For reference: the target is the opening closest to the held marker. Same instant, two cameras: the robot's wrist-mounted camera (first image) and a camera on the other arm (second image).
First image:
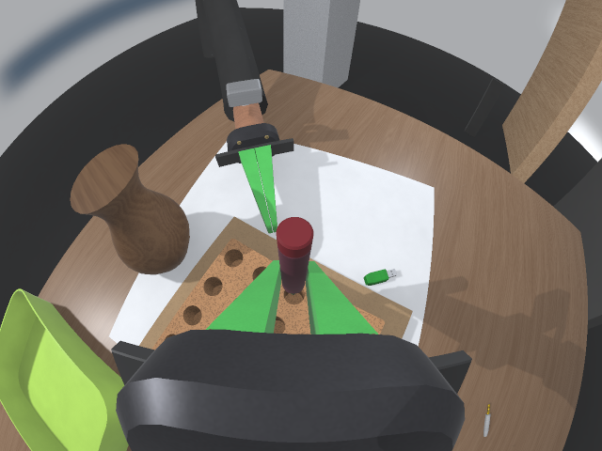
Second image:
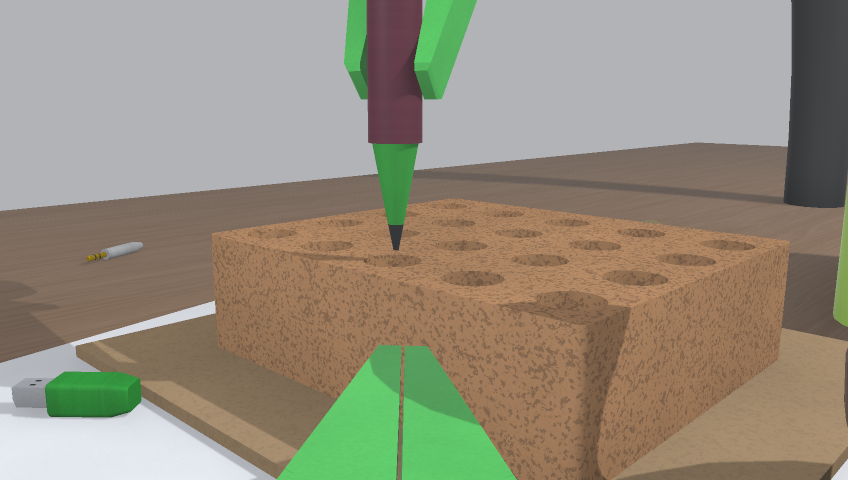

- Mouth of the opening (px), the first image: (294, 294)
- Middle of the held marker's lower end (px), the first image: (293, 294)
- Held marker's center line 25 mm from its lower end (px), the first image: (293, 286)
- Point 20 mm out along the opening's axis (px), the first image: (294, 288)
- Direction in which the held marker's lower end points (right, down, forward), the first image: [-0.04, 0.50, 0.87]
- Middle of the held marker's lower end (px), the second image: (396, 250)
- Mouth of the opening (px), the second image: (392, 260)
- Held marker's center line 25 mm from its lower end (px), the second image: (395, 170)
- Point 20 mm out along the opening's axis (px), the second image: (392, 197)
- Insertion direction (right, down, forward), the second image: [0.00, 0.98, 0.19]
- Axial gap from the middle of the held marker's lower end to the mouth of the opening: 3.3 mm
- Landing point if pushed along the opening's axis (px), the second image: (396, 260)
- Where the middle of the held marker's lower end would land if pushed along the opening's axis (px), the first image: (293, 294)
